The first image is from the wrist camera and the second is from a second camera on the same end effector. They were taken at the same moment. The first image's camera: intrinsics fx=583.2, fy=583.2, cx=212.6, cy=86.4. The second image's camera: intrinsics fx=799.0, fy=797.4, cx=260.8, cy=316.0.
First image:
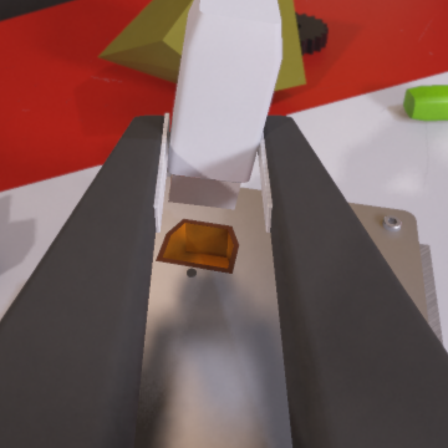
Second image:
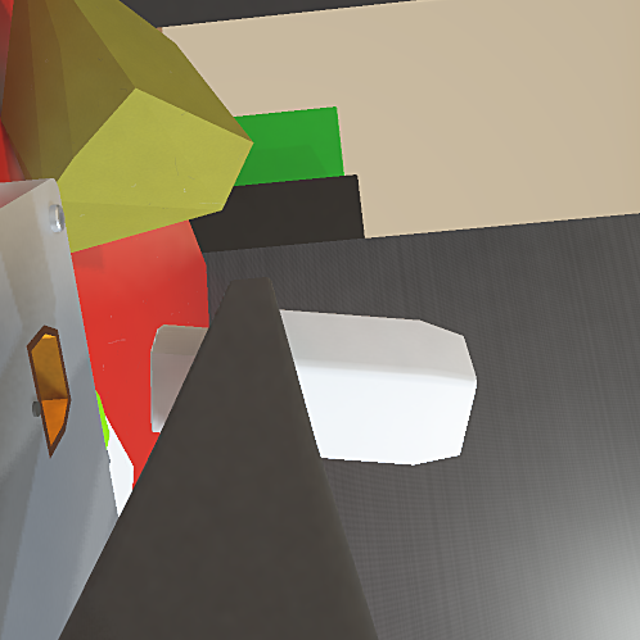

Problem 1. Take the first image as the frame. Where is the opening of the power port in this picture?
(200, 243)

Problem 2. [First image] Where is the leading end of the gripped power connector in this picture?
(201, 188)

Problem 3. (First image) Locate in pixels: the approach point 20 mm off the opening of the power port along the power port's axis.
(199, 170)

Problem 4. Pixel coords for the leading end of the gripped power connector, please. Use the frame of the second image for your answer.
(156, 371)

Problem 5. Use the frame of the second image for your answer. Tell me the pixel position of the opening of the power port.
(52, 383)

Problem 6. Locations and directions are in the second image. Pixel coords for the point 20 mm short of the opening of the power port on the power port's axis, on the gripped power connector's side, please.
(196, 371)

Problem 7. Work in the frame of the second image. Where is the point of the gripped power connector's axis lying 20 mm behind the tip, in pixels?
(301, 382)

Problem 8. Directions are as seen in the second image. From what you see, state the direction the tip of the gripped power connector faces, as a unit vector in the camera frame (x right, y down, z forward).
[-1.00, -0.08, 0.01]

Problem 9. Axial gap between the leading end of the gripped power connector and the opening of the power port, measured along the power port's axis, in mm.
14.3 mm

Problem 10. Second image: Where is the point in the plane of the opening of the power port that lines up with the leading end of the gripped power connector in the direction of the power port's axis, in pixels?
(54, 380)

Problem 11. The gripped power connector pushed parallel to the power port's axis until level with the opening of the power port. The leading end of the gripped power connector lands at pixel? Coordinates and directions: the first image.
(202, 239)

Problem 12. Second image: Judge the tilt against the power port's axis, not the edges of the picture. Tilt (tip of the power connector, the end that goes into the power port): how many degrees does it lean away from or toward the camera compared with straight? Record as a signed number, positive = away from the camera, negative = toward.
-3°

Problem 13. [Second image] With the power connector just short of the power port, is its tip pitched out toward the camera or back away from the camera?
Out toward the camera

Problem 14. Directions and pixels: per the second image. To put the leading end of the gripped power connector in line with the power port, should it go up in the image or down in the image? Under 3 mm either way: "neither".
neither

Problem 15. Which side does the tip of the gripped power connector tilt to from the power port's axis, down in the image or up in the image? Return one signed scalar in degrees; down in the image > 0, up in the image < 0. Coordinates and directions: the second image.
-9

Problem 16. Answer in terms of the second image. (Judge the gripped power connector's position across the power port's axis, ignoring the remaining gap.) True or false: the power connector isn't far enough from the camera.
False

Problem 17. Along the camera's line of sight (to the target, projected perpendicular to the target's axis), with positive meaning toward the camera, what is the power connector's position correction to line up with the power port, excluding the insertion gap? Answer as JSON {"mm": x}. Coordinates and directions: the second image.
{"mm": 1.2}

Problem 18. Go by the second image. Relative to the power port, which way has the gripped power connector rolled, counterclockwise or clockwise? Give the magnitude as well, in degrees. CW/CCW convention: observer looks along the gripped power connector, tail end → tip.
12° counterclockwise

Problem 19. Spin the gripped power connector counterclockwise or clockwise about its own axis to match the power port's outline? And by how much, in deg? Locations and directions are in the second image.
12° clockwise

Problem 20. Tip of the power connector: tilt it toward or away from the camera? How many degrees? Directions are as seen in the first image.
Toward, 3°

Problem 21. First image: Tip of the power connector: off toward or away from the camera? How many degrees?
Away, 3°
